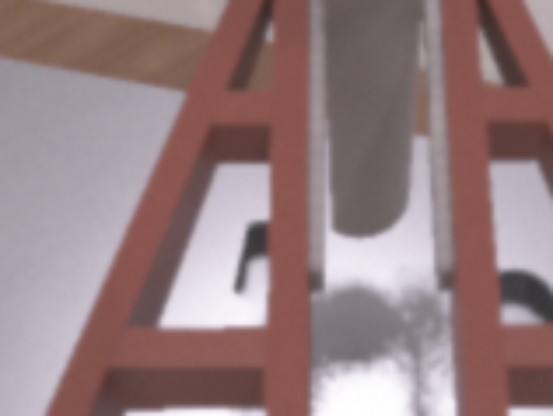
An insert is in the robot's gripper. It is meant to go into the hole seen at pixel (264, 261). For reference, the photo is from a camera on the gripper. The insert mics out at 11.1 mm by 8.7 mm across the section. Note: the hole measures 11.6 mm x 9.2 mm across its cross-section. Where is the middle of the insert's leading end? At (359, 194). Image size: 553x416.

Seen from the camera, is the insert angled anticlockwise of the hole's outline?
Yes
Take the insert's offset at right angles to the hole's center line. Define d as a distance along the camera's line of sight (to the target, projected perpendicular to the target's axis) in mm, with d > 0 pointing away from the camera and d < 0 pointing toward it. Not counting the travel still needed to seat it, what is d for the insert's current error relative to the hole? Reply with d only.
-4
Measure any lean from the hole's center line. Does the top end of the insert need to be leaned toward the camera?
Yes
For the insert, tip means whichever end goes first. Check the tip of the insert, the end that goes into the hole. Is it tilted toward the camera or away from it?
Toward the camera
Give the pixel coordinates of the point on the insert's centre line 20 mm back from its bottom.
(360, 108)
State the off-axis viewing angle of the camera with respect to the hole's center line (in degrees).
16.8
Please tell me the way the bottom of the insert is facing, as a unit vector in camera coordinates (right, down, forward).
[0.02, 0.56, 0.83]
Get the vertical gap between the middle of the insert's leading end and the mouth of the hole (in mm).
38
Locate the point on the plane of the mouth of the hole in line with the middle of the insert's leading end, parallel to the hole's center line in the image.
(354, 289)
